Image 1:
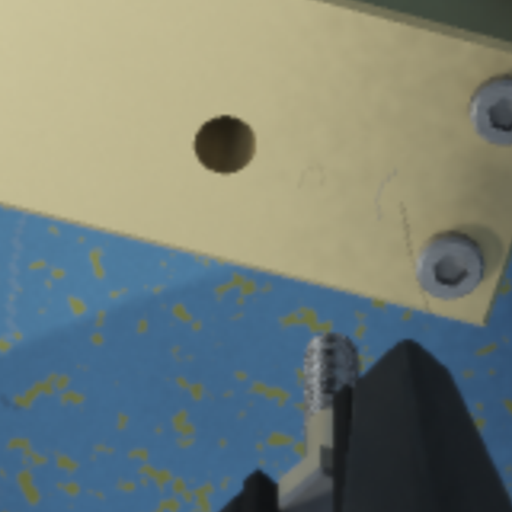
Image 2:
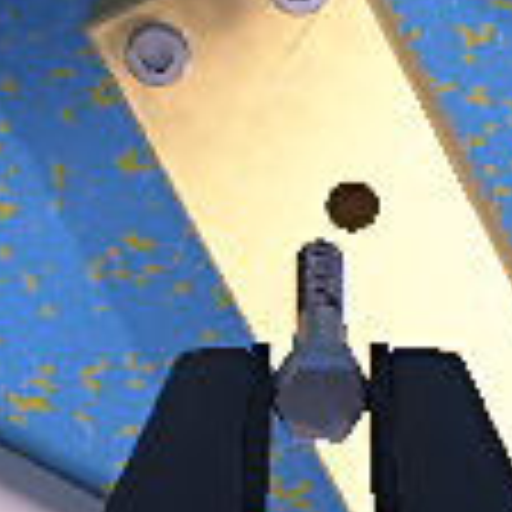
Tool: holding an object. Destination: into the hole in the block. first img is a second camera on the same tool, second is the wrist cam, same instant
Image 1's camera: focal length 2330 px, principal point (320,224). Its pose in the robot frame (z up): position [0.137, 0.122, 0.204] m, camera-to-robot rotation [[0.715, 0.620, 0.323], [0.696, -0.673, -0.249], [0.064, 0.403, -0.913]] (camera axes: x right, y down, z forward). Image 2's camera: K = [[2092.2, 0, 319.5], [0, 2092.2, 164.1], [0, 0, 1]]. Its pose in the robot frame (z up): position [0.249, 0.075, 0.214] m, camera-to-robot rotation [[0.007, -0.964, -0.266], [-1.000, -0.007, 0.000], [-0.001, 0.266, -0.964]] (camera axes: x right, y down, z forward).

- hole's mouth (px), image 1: (225,144)
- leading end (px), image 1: (331,356)
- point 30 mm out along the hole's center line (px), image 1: (236,296)
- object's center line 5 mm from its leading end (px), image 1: (332,385)
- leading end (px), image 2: (320,260)
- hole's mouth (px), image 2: (352,206)
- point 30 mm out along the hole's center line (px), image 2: (357,309)
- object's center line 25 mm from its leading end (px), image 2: (320,403)
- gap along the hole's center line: 36.0 mm
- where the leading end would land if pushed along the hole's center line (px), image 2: (320,144)
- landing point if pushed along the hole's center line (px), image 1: (303,165)
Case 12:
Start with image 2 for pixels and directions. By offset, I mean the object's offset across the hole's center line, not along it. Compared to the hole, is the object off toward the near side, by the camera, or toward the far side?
Toward the near side, 6.3 mm.
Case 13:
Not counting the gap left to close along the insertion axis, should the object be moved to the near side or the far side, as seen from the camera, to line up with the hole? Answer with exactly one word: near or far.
far
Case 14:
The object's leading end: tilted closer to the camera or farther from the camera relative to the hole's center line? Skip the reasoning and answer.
closer
